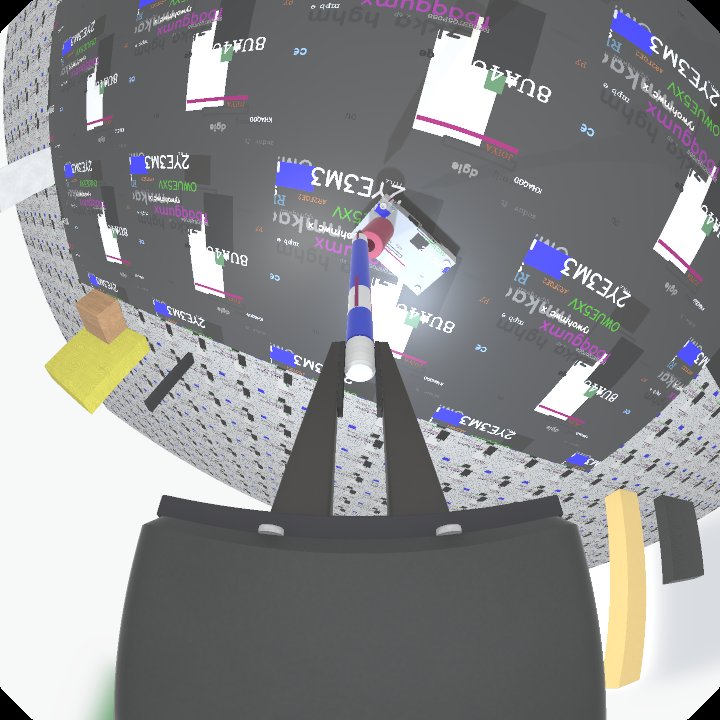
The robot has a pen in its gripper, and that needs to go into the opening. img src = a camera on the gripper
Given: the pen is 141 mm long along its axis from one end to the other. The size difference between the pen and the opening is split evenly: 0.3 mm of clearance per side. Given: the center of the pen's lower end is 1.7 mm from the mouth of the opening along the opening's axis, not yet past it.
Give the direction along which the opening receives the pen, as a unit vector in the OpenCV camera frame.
[0.29, -0.64, 0.71]

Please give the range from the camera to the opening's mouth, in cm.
22.4 cm

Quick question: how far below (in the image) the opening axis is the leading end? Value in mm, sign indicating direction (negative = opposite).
-12.0

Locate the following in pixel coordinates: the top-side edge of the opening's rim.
(368, 238)

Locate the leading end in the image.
(359, 229)

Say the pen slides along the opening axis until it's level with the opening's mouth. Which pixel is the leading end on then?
(360, 229)

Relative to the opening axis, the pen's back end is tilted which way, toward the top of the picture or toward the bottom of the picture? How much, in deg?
1° down

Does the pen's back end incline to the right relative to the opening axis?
yes

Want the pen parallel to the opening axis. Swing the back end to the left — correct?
yes

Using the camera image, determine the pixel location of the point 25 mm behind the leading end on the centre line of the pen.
(359, 241)

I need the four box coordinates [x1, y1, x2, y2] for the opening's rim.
[360, 238, 375, 252]

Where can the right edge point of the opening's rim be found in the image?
(375, 246)

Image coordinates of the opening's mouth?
(367, 245)
